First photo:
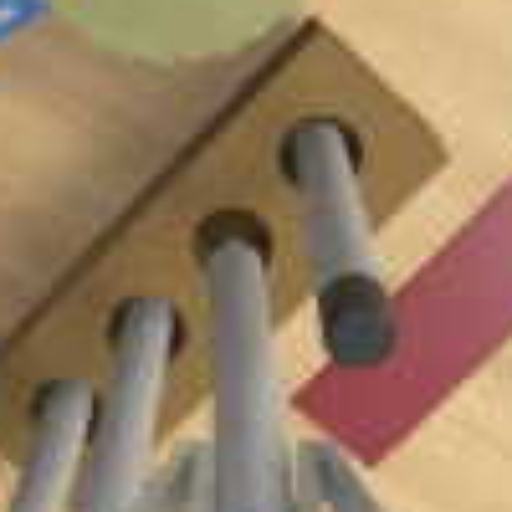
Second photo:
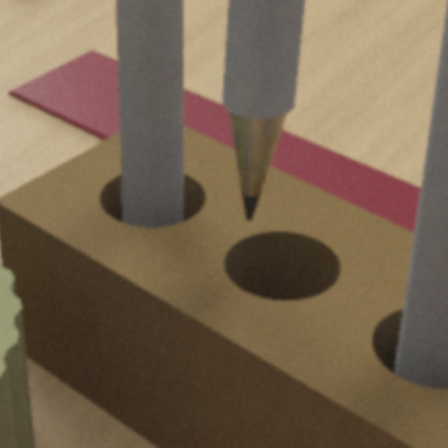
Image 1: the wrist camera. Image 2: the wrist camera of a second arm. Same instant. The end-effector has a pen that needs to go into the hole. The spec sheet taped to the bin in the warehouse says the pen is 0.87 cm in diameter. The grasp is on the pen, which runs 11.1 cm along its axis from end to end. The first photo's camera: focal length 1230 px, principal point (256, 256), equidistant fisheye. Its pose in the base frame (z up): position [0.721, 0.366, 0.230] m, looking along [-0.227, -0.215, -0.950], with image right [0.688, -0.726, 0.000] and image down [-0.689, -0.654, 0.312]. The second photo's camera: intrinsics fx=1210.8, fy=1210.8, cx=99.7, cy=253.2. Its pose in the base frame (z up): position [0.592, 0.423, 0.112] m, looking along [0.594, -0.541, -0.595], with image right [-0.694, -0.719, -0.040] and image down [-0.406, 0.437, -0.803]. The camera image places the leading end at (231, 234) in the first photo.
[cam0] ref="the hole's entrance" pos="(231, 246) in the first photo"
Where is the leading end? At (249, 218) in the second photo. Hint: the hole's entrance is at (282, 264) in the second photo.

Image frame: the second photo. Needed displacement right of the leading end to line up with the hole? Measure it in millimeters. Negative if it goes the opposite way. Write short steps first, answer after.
Leading end at (249, 218), hole at (282, 264)
Gap along the axis ≈ 7.2 mm
Pushed straight in, it lands at (247, 264)
Its miss has a component of 34.9 px left
Scale that way ≈ 7.8 px/mm
Offset = 34.9 / 7.8 = 4.5 mm
Final answer: 4.5

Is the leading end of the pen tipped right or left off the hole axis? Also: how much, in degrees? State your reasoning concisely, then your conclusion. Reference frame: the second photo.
Leading end at (249, 218)
20 mm back along its center line: (260, 73)
If it were straight, that would be at (254, 77)
The difference has a component of 5.7 px right
At about 8.65 px/mm, that's 5.7 / 8.65 = 0.7 mm
Its tail end leans asin(0.7 / 20) = 2° that way, so its leading end points left
Final answer: Left, 2 deg
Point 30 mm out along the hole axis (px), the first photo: (228, 304)
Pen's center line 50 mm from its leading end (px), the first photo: (242, 355)
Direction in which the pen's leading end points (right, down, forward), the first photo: [-0.05, -0.35, 0.94]
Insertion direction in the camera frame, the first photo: [0.00, -0.31, 0.95]
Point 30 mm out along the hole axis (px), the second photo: (295, 55)
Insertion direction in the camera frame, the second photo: [0.04, 0.80, 0.59]
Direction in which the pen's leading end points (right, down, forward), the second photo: [0.00, 0.83, 0.56]
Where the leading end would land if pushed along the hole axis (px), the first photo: (232, 222)

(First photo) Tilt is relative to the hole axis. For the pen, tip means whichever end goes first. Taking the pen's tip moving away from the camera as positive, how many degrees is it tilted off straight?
-2°

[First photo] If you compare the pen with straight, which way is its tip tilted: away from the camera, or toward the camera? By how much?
Toward the camera, 2 degrees

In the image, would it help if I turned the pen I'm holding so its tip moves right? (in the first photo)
Yes

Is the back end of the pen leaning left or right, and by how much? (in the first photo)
Right, 3°
